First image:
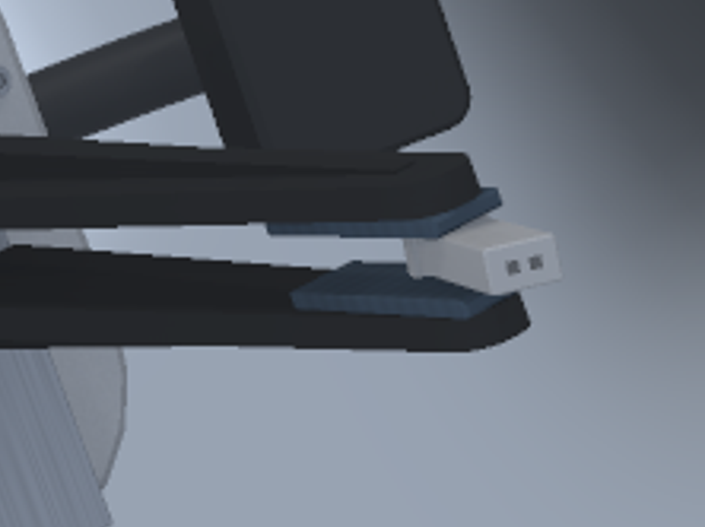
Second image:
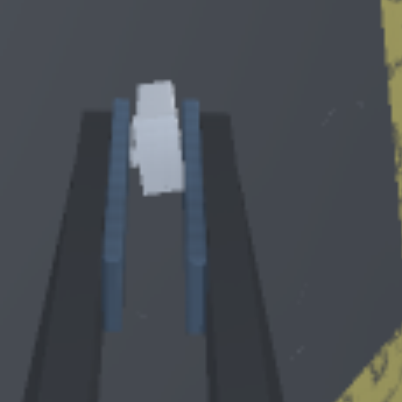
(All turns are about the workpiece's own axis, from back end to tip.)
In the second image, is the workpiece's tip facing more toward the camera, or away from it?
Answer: away
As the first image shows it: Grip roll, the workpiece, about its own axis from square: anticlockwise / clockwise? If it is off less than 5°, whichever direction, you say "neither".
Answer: clockwise
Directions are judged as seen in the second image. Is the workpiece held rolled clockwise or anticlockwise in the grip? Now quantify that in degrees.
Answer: 9° anticlockwise
